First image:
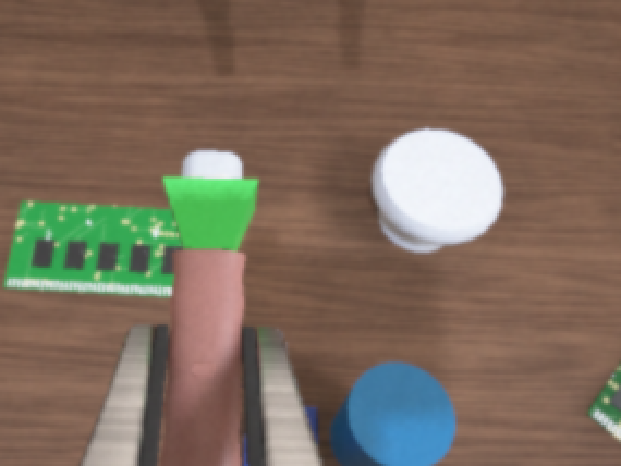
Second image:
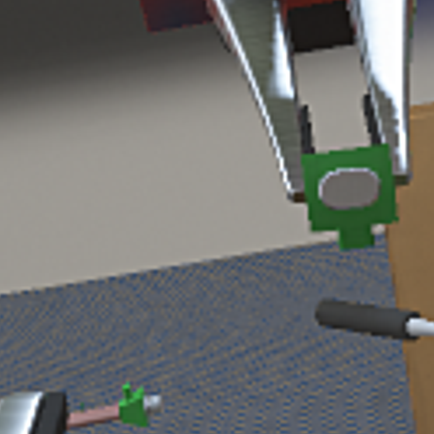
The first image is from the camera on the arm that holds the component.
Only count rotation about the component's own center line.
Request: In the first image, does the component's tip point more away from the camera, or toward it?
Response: away

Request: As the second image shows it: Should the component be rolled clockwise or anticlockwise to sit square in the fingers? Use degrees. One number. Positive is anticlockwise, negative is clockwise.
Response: 2

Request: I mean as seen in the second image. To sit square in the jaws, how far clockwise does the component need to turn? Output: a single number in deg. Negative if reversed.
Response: -2

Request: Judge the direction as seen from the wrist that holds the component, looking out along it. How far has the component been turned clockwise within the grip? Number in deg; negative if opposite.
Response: -2
